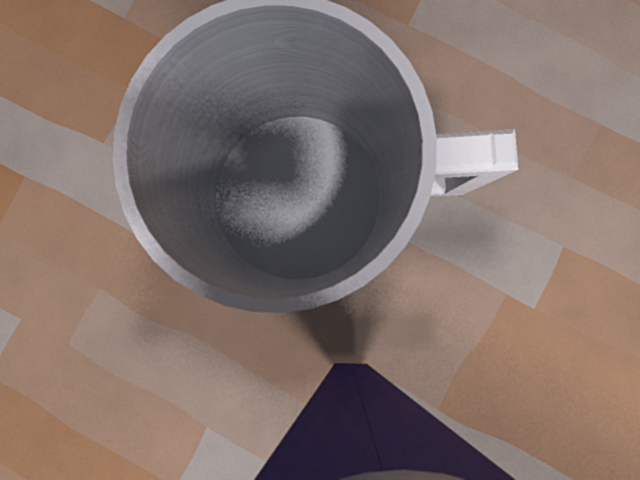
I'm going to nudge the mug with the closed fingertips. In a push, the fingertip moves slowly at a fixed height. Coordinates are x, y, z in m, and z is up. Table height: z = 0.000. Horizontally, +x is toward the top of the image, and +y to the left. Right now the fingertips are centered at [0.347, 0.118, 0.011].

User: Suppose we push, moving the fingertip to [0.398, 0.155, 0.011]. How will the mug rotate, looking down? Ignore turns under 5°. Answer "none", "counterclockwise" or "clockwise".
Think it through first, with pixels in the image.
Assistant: The push goes from [350, 374] to [265, 254].
In the image, it goes mostly up.
The center of mass is at [306, 184]. Projected to the push's height, it's at [309, 193].
The push's line passes left of the center of mass.
Pushing up, left of the center of mass, turns it clockwise.
Answer: clockwise
